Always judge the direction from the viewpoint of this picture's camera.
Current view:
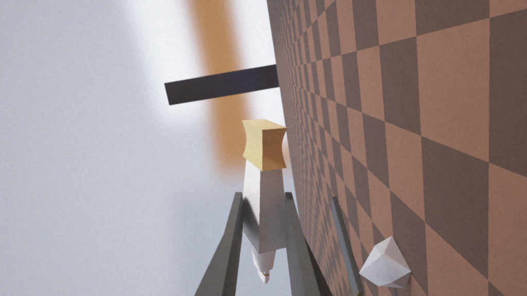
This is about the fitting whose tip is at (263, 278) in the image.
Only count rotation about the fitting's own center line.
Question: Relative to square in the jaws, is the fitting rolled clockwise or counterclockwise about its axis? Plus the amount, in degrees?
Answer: 23 degrees counterclockwise

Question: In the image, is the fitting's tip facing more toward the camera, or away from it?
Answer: Away
